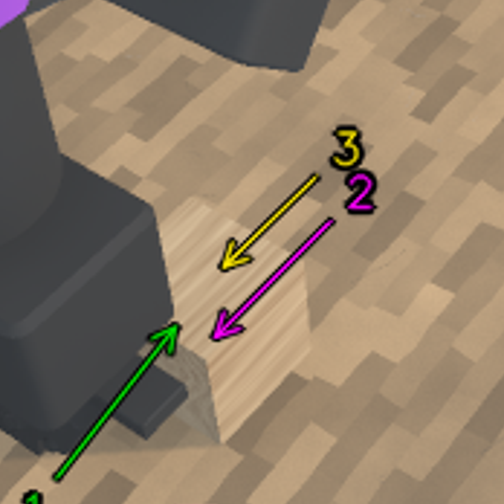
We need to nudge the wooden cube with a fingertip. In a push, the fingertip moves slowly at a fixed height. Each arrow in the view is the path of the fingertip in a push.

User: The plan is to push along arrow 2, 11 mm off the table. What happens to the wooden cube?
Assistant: It slides along with almost no turn.
